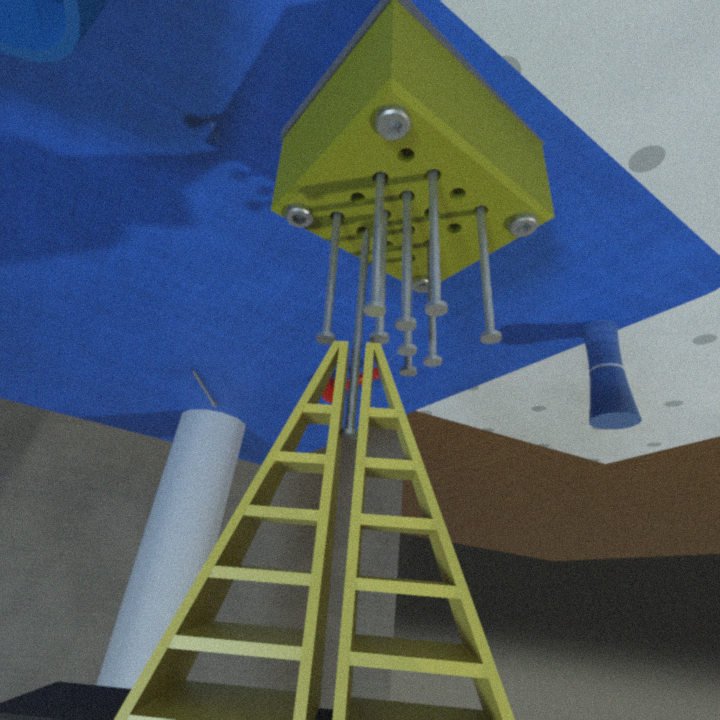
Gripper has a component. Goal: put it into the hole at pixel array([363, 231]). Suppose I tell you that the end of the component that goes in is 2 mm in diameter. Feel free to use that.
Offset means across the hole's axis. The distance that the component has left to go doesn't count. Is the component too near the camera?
Yes
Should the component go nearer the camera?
No
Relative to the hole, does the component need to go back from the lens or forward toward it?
Back from the lens, 5 mm.
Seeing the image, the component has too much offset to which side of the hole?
The right
